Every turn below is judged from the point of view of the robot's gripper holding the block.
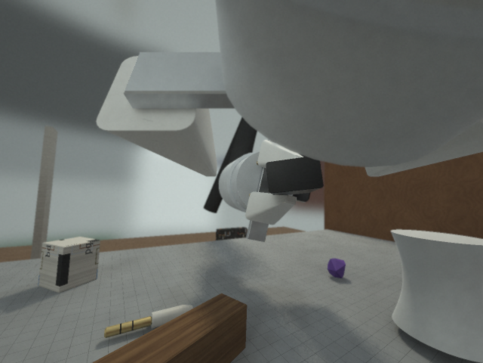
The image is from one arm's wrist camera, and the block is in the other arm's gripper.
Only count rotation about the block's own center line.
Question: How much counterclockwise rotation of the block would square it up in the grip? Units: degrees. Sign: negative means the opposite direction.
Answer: 18

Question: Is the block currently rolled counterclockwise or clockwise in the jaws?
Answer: clockwise
